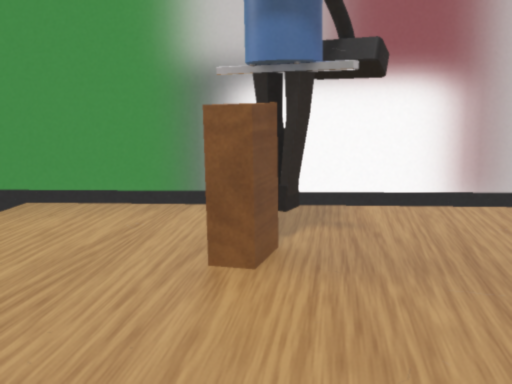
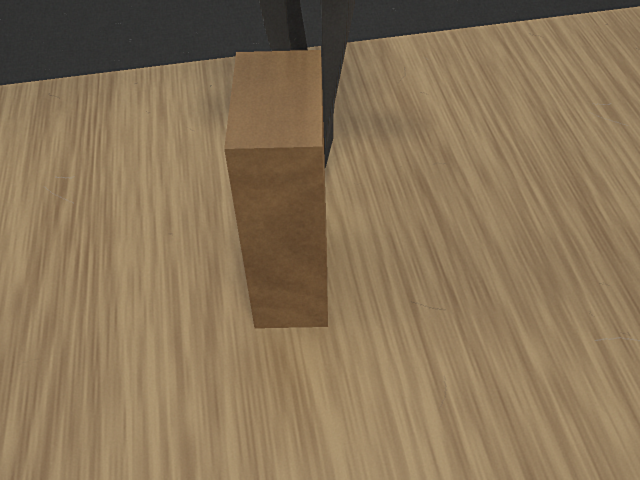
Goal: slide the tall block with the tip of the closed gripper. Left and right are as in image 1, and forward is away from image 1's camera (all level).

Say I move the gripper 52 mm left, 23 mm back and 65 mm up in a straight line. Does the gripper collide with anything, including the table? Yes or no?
Yes
